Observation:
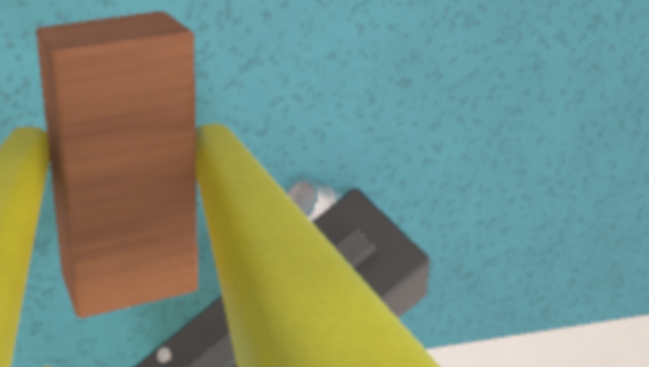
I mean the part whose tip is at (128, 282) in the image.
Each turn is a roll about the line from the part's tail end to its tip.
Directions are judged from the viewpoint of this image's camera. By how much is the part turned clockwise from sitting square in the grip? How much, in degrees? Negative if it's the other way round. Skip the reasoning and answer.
-16
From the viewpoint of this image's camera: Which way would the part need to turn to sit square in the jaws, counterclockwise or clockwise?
Clockwise
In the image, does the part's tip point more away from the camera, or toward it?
Away
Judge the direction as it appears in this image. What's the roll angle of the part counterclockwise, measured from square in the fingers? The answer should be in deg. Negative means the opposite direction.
16
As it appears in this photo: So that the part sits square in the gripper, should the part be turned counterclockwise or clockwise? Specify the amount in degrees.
Clockwise, 16°
